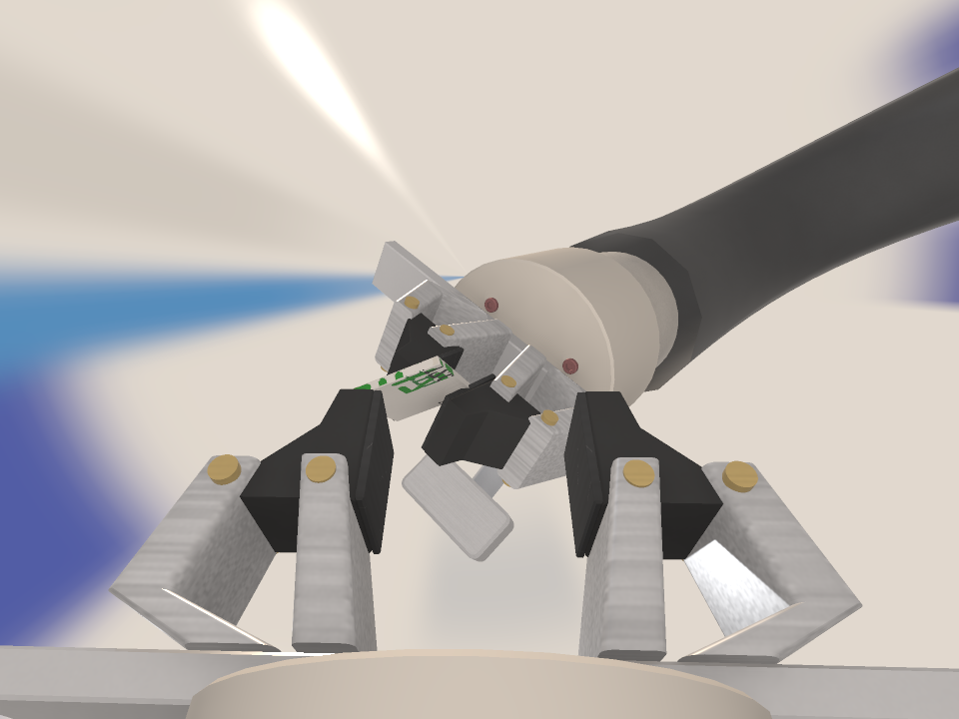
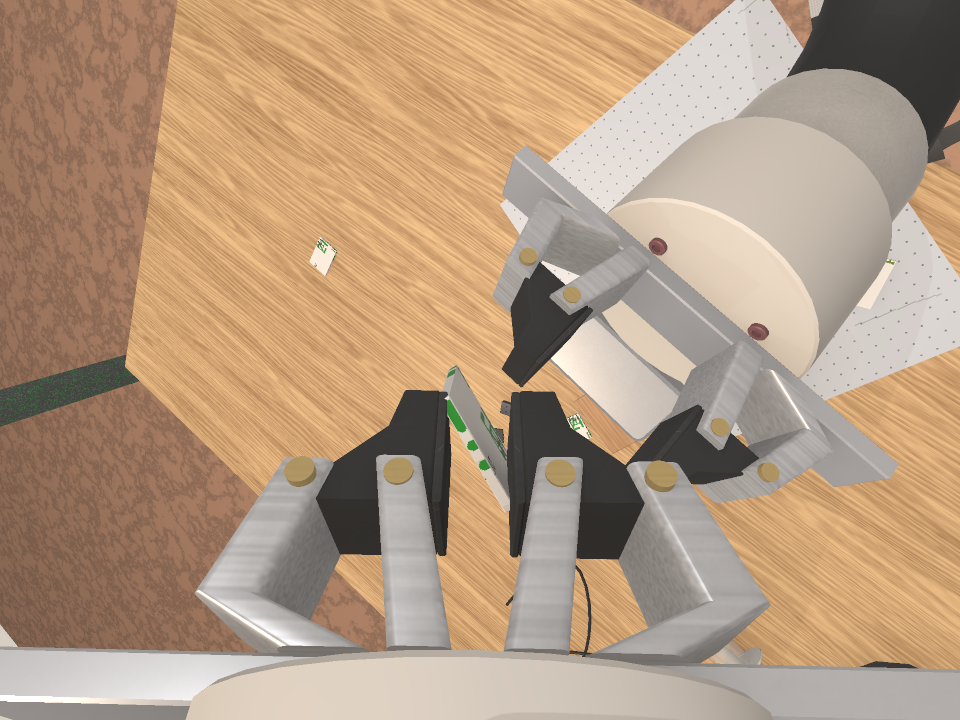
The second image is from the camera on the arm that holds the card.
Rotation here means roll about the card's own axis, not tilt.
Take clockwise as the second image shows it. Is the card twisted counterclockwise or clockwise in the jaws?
Counterclockwise

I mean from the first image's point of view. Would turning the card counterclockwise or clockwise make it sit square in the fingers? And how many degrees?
Counterclockwise, 30°

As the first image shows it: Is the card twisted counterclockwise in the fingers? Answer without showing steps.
No

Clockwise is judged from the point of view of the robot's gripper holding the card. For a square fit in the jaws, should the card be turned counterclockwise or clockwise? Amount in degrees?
Clockwise, 30°

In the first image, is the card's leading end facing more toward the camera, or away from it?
Toward
